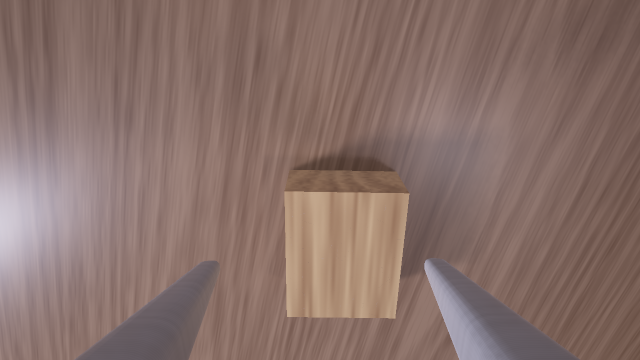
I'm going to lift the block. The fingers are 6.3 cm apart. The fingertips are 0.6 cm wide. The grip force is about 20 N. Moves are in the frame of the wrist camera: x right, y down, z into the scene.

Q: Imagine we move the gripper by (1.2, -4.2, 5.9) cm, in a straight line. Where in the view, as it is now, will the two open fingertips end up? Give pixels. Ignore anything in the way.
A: (281, 148) and (414, 147)

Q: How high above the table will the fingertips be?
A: 0.7 cm

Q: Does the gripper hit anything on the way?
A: No.

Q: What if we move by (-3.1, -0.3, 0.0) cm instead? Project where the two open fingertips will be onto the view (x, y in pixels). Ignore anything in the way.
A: (120, 258) and (324, 256)

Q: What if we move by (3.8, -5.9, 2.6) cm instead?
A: (340, 94) and (506, 92)

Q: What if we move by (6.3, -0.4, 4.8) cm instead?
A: (393, 232) and (536, 231)

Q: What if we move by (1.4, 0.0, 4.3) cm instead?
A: (280, 243) and (428, 242)
